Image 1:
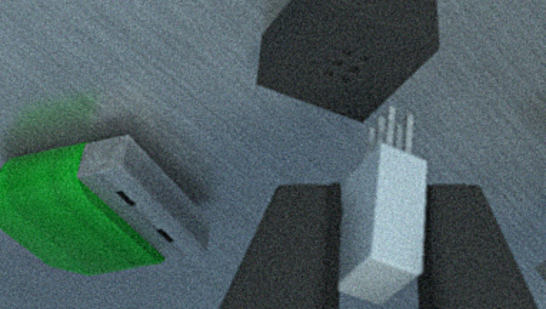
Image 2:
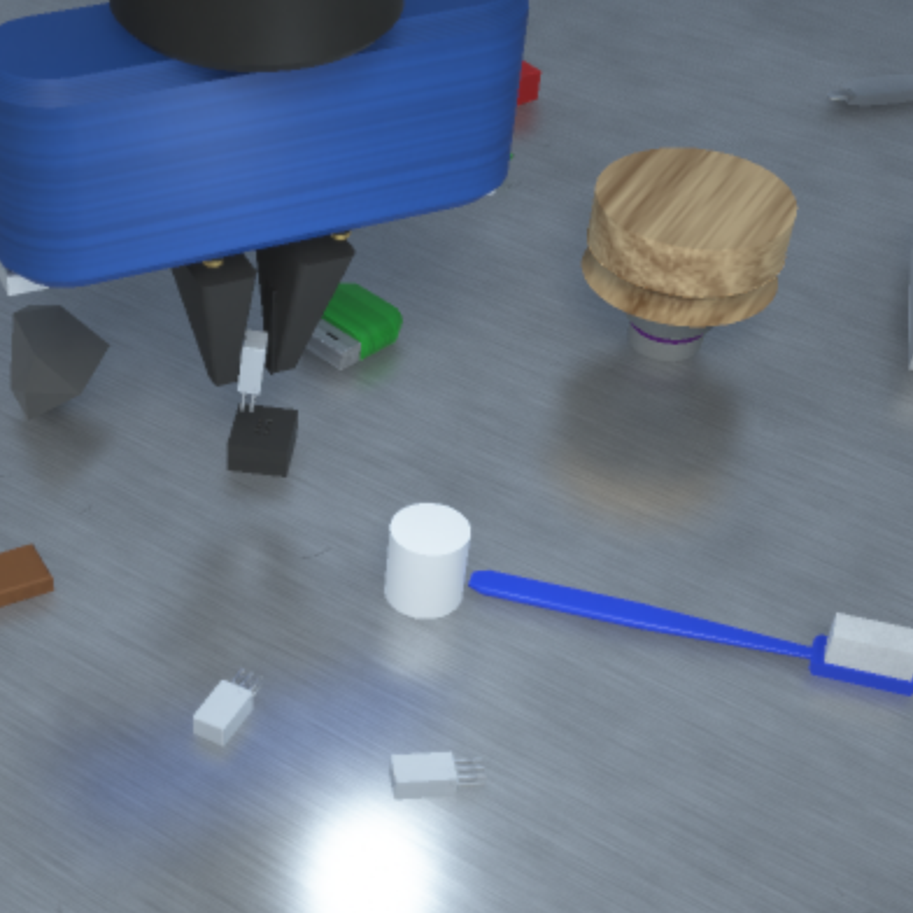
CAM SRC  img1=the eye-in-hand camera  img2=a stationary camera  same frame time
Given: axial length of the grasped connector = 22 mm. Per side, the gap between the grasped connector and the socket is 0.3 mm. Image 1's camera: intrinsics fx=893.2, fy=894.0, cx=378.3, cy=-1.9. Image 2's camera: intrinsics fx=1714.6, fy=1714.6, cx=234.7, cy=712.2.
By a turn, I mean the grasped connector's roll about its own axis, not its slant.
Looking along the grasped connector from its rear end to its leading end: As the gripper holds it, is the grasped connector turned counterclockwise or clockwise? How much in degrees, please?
Clockwise, 29.3°
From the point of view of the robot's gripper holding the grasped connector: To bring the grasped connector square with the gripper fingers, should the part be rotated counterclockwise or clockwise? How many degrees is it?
Counterclockwise, 29.3°
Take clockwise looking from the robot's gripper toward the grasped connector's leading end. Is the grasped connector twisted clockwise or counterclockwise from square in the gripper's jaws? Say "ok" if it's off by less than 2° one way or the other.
Clockwise
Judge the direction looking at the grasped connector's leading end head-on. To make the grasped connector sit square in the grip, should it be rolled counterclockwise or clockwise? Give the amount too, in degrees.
Clockwise, 29.3°
